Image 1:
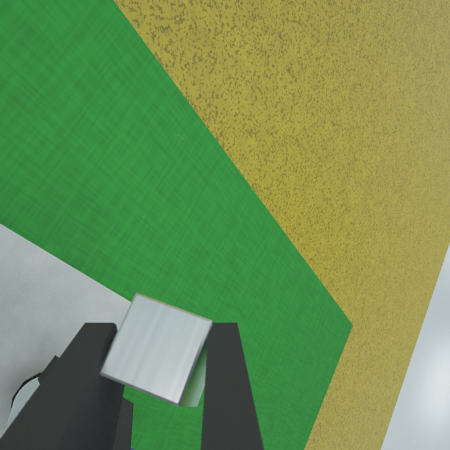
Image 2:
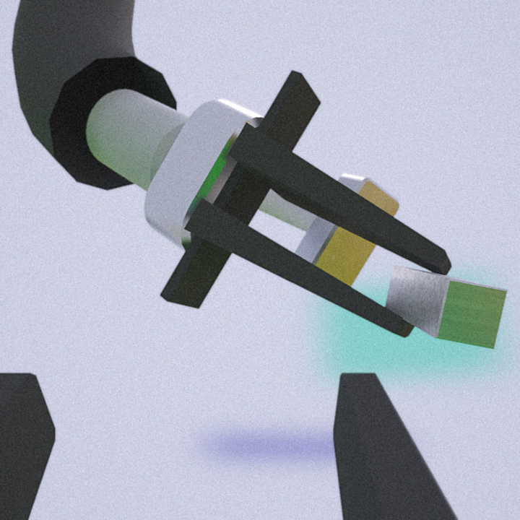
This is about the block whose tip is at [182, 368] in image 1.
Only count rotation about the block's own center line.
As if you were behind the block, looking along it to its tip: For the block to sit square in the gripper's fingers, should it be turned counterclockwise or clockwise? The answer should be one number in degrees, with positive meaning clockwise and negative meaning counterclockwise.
-20
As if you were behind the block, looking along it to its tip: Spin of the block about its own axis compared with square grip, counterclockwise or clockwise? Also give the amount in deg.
20 degrees clockwise
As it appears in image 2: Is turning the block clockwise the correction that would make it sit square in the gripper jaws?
yes
